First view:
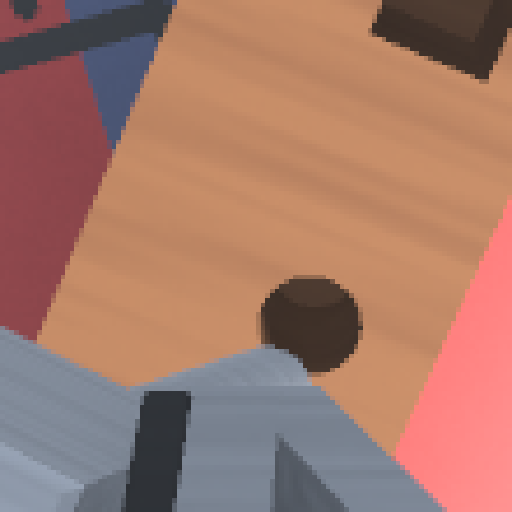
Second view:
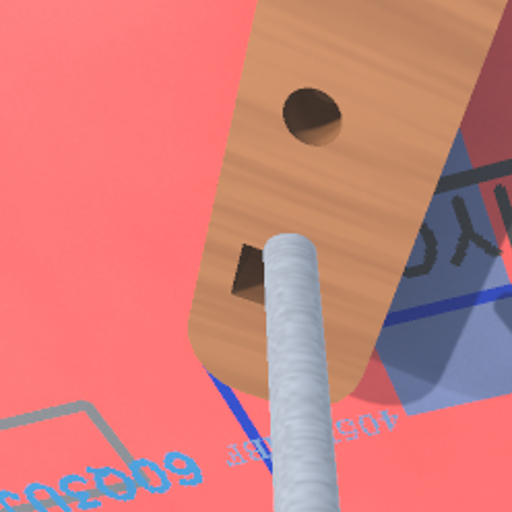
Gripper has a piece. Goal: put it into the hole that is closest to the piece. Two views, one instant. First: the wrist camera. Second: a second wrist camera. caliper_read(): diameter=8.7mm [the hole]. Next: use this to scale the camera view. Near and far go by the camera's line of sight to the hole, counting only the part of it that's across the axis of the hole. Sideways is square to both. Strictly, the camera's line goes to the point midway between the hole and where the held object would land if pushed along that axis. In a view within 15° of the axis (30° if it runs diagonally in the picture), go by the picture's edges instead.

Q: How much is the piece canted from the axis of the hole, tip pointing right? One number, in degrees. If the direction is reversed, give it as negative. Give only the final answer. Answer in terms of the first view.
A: 13

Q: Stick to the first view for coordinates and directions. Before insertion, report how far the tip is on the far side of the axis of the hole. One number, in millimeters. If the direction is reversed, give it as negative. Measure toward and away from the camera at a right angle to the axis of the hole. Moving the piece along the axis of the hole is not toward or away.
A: -5.2

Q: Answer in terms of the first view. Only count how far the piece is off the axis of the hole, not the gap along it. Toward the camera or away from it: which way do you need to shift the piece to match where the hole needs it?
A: Away

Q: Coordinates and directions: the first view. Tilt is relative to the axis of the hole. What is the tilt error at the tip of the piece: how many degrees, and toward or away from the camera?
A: 13° away from the camera

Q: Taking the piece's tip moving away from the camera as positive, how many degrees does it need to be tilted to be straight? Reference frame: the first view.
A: -13°

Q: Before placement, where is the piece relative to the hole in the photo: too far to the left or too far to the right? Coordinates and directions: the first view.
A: It's too far to the left.

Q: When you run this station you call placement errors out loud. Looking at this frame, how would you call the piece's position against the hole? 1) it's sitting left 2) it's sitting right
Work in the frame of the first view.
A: 1
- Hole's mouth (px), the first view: (309, 325)
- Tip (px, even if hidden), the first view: (267, 394)
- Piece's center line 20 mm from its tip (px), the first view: (182, 430)
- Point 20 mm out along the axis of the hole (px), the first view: (302, 412)
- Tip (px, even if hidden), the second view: (290, 250)
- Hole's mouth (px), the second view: (312, 117)
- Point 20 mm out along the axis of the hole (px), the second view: (284, 172)
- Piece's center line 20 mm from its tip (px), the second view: (298, 370)
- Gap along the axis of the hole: 31.0 mm
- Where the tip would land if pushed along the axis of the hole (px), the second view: (331, 153)
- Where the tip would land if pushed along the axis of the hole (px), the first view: (285, 262)

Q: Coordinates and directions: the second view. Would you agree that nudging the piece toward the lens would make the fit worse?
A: No

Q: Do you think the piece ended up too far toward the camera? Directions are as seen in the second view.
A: No
